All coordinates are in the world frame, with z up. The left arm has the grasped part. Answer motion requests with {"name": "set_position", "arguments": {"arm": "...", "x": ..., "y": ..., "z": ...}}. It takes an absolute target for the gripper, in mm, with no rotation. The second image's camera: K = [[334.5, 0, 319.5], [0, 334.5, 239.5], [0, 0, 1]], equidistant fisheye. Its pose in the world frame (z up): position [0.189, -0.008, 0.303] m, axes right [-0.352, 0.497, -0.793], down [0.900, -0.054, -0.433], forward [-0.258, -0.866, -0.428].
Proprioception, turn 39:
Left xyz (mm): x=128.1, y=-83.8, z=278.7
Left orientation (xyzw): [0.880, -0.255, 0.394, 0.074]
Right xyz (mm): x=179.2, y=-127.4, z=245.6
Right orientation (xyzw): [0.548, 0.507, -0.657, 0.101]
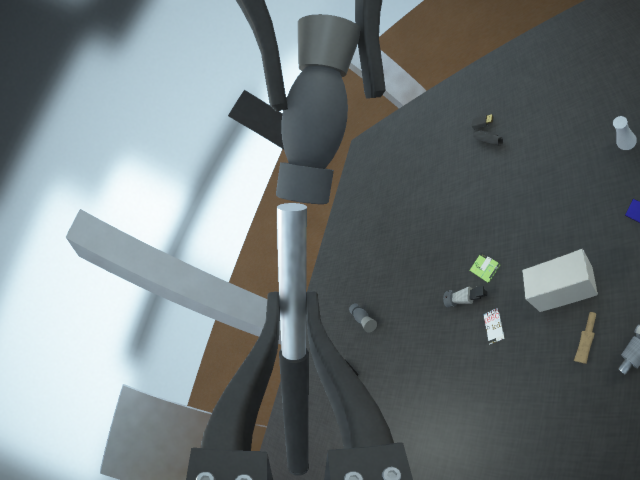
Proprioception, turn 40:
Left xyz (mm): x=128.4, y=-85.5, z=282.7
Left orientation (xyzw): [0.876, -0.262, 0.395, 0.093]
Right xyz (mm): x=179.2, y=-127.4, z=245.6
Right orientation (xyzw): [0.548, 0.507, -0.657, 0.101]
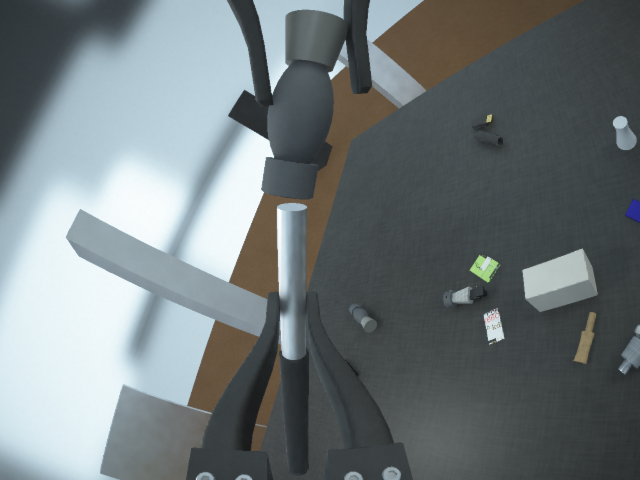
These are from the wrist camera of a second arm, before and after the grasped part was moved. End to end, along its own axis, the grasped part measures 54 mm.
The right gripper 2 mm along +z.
{"name": "set_position", "arguments": {"arm": "right", "x": 179.2, "y": -127.4, "z": 247.6}}
